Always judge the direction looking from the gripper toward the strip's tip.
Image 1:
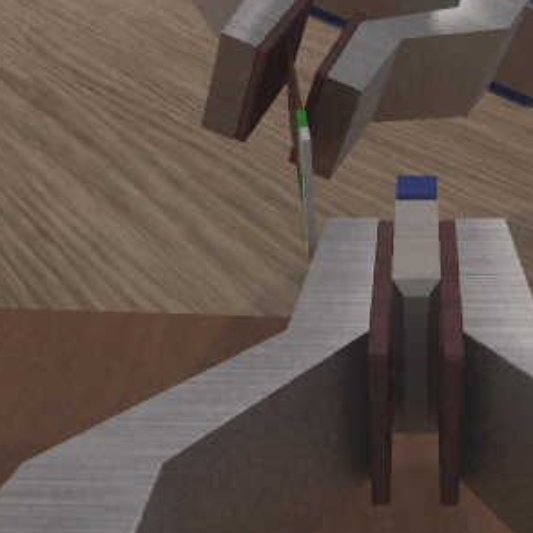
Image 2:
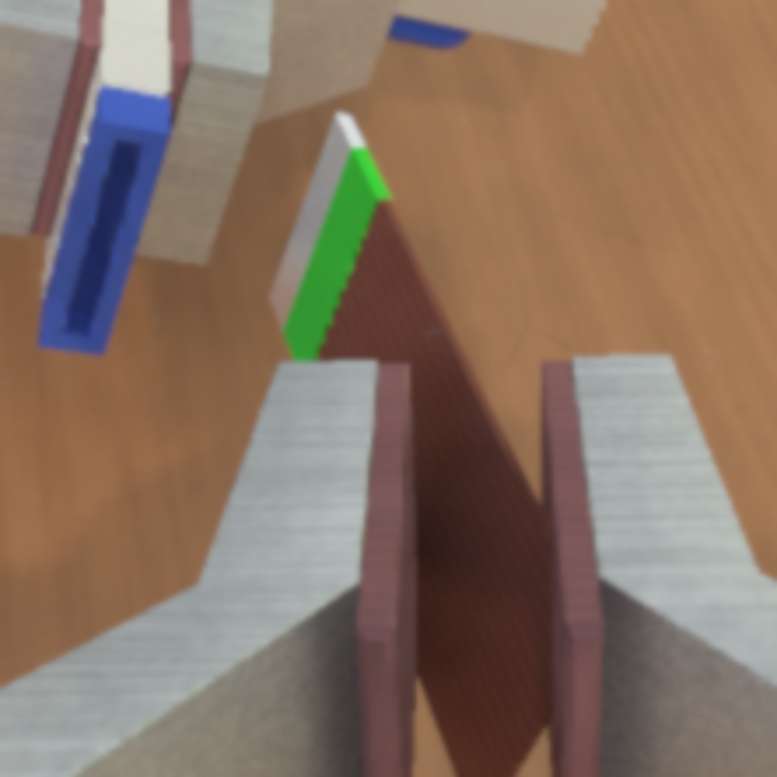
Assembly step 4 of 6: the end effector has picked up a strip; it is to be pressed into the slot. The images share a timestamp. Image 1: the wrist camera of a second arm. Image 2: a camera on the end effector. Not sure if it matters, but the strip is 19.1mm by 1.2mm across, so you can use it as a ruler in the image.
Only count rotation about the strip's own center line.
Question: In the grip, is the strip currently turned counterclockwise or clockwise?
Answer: Clockwise
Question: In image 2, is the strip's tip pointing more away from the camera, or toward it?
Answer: Away
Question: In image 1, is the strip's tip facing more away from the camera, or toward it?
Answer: Toward
